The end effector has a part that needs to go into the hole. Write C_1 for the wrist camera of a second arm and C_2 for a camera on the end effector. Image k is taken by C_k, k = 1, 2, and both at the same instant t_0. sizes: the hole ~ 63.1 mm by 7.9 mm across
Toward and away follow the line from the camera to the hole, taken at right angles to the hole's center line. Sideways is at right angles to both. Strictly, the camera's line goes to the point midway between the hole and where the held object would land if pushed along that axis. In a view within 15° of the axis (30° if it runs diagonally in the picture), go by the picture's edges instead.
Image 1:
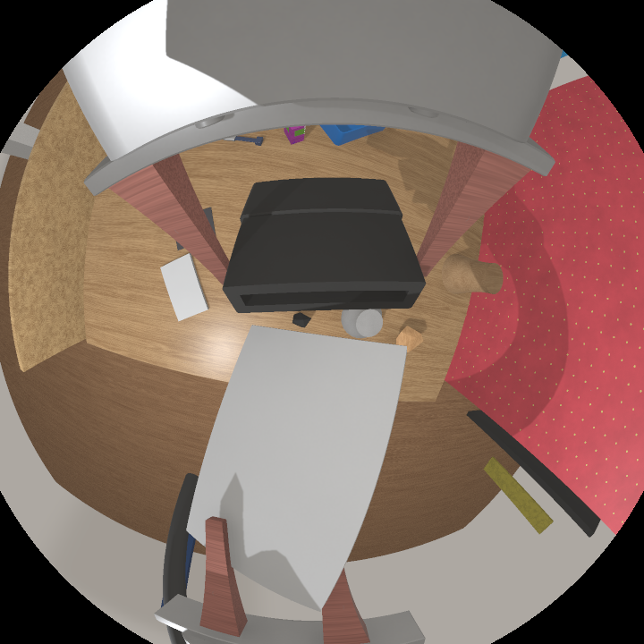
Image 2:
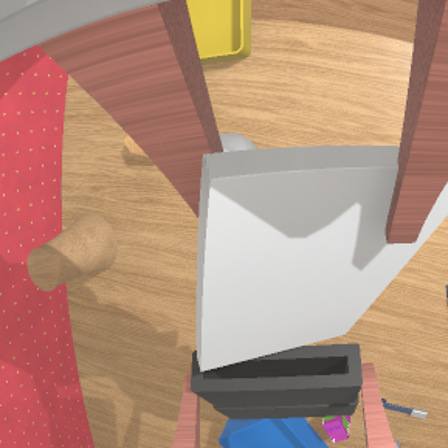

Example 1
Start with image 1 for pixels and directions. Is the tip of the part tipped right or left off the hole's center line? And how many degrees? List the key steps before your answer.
Tip at (320, 337)
50 mm back along its center line: (278, 472)
If it were straight, that would be at (325, 481)
The difference has a component of 47.3 px left
At about 3.09 px/mm, that's 47.3 / 3.09 = 15.3 mm
Its back end leans asin(15.3 / 50) = 18° that way, so its tip points right
Final answer: right, 18°
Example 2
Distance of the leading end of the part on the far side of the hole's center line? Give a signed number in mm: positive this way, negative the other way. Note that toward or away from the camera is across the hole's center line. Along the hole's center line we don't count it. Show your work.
Image 1: tip at (320, 337), hole at (325, 297)
Image 2: tip at (274, 345), hole at (274, 368)
Let g be the gap along the axis, d the offset away from image 1's camera, and s the offset to the right in image 1
s ≈ -2.1 mm
In image 1 it looks 14.5 mm out along the axis: 0.83 g + 0.55 d + 0.01 s = 14.5
In image 2 it looks 8.1 mm out along the axis: 0.3 g + 0.87 d + 0.4 s = 8.1
Solving: g = 13.9 mm, d = 5.5 mm
Final answer: 5.5
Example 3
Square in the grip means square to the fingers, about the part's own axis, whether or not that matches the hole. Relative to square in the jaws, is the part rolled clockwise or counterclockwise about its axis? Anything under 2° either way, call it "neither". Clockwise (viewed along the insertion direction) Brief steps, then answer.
Across its tip, its midline runs from (255, 328) to (407, 349)
Square in the fingers, that would run from (245, 317) to (402, 358)
So it's rolled about 19° counterclockwise
Final answer: counterclockwise
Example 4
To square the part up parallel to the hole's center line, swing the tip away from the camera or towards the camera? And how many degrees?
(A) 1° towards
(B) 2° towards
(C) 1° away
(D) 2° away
D
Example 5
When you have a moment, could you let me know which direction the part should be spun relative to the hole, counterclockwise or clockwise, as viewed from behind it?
Clockwise
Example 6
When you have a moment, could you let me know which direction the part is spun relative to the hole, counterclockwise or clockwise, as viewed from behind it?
Counterclockwise
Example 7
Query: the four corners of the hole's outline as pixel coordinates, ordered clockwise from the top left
(239, 295), (409, 290), (403, 301), (245, 306)
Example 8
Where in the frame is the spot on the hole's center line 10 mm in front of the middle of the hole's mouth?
(326, 321)
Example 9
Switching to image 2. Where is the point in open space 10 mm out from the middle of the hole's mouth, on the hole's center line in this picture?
(270, 361)
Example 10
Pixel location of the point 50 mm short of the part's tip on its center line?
(305, 281)
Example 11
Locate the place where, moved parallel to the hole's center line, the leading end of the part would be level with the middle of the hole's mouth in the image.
(278, 355)
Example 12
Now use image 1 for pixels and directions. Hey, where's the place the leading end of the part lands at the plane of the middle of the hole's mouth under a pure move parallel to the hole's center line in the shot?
(319, 305)
